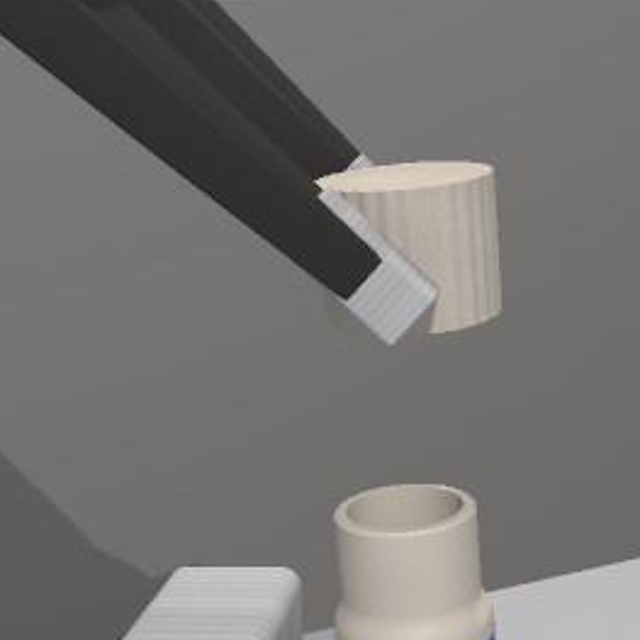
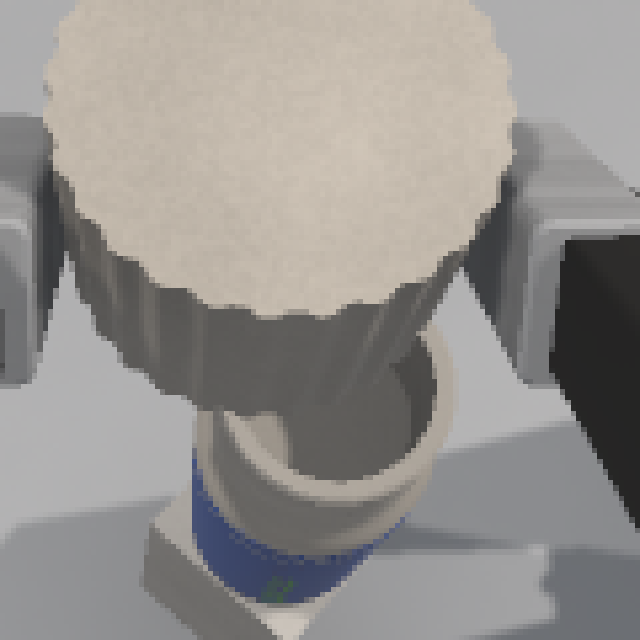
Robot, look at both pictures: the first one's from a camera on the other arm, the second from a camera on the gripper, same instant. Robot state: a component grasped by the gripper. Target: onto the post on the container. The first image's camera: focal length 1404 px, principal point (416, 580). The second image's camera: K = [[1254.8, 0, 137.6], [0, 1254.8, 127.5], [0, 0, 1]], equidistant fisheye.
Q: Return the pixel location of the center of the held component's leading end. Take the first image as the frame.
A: (414, 314)
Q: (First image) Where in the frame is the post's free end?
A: (404, 507)
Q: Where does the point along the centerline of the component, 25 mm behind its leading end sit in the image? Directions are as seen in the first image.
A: (403, 191)
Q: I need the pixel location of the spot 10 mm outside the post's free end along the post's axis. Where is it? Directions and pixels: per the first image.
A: (400, 462)
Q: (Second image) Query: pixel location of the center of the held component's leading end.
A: (259, 233)
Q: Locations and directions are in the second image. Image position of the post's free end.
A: (337, 383)
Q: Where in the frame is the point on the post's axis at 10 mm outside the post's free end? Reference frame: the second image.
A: (347, 359)
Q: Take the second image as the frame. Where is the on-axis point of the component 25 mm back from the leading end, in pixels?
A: (279, 109)
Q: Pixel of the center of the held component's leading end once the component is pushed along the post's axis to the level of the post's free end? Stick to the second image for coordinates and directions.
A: (241, 354)
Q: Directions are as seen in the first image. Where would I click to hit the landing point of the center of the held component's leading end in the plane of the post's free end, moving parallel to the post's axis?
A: (427, 487)
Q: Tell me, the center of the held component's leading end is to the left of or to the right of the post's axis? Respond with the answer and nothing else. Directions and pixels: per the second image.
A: Left
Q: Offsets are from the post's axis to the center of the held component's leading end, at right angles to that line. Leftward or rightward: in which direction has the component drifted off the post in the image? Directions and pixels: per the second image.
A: Leftward
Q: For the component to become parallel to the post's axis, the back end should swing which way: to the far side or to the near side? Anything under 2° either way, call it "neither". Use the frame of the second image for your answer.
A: neither
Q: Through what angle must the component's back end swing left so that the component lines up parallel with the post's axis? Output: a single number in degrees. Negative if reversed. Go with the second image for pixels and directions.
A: 1
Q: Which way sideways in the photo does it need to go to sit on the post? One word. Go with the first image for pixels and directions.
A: left
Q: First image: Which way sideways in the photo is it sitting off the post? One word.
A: right
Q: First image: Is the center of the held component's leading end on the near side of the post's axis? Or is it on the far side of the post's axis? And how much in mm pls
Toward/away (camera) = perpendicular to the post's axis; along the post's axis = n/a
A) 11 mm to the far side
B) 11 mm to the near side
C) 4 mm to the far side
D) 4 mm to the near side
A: A
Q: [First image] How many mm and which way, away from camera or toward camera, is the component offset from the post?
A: 11 mm away from the camera.
